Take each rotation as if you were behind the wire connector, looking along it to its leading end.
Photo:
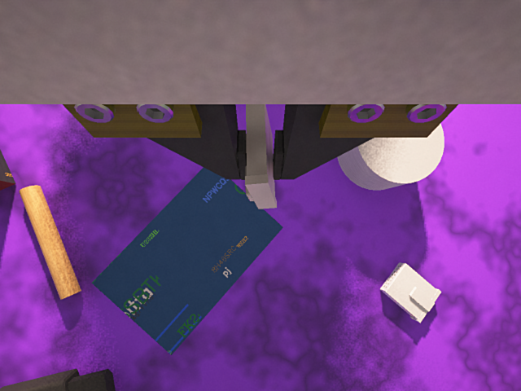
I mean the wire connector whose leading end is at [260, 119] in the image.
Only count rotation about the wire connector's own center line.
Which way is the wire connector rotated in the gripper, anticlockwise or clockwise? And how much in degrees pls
Anticlockwise, 9 degrees

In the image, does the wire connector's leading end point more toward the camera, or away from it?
Away

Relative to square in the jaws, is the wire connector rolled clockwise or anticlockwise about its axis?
Anticlockwise
